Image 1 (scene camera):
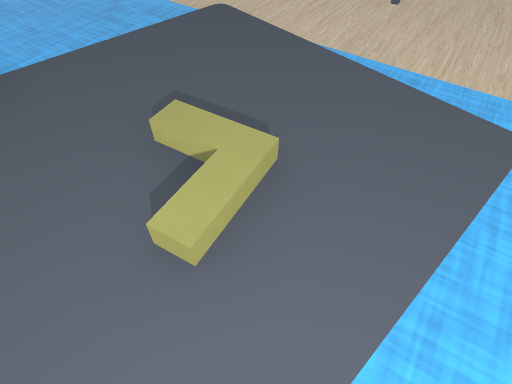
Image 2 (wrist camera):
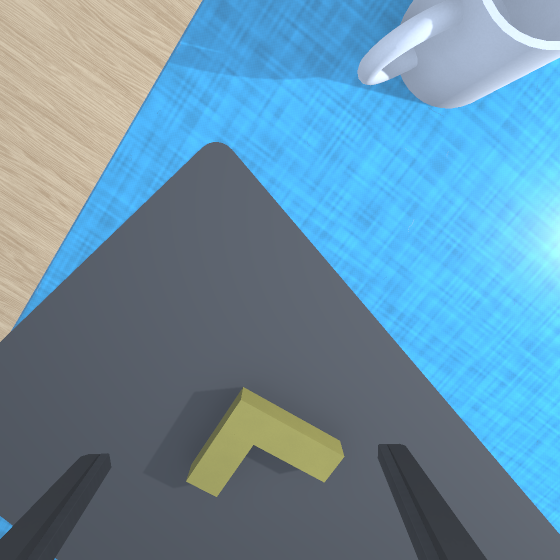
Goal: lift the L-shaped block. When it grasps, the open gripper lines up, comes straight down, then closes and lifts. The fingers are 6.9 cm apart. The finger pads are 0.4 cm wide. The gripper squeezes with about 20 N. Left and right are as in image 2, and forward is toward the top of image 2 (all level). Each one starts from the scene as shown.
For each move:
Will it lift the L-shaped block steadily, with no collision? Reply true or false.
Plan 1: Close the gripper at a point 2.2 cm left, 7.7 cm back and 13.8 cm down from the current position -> false
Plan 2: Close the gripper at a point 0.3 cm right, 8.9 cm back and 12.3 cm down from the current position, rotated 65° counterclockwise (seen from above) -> false
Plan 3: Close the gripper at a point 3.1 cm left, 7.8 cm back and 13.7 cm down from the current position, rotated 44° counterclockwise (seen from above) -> false
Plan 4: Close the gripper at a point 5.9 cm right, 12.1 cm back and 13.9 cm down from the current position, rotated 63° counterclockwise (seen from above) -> false
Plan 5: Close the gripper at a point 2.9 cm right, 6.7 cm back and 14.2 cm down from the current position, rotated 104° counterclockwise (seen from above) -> false
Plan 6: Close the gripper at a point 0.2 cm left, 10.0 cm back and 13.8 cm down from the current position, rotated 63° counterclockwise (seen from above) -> true
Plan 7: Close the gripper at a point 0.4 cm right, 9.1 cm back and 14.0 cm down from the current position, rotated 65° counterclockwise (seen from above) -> true
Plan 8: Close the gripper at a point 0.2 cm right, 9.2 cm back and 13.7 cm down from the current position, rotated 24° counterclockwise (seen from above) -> false
